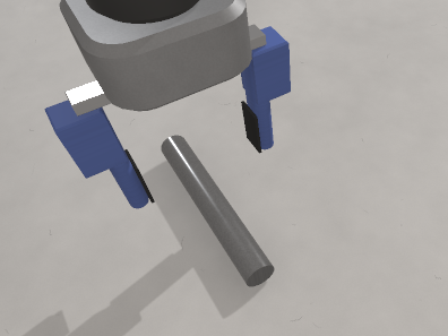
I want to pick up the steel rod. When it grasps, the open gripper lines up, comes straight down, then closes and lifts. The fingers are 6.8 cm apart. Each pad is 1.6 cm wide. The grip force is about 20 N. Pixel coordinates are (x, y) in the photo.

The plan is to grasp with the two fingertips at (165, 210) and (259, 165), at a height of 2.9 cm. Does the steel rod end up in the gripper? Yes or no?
No
